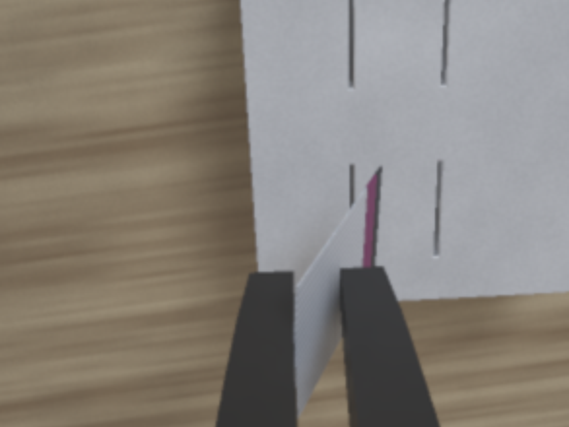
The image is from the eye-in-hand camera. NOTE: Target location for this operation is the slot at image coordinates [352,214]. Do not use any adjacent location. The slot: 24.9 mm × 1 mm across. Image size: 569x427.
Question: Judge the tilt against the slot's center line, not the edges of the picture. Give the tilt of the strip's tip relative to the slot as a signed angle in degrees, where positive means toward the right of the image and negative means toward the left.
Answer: +21°
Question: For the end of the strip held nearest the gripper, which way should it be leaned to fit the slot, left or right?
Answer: right
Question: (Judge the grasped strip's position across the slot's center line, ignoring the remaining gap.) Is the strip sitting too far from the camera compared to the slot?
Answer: No
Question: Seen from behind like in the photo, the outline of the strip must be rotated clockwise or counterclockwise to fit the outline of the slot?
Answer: counterclockwise
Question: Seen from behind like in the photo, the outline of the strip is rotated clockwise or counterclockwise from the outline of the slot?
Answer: clockwise
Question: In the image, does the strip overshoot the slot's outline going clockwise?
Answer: Yes.
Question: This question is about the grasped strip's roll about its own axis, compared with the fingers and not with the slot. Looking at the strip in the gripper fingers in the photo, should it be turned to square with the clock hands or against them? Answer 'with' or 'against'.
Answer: against
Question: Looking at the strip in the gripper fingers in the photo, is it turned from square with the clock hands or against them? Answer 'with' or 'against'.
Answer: with
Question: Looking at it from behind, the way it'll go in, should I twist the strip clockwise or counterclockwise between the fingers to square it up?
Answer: counterclockwise
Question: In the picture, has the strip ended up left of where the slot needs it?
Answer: No
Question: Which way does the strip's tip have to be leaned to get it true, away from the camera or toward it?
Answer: Toward
